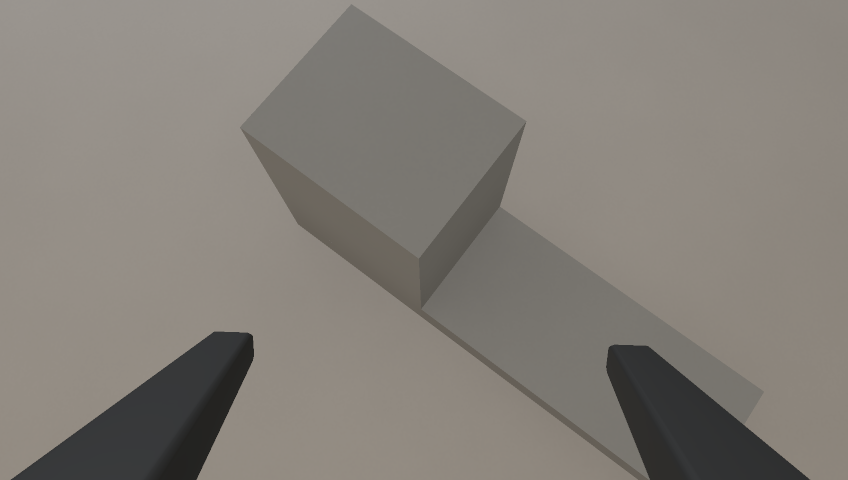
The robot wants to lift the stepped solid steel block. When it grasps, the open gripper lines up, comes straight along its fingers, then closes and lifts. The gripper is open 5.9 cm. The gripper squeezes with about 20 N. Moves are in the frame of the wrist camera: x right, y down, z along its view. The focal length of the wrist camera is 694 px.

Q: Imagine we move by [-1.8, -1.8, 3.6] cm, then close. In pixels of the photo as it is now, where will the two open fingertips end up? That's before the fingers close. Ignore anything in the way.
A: [209, 238] and [479, 247]

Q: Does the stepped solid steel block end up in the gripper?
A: No
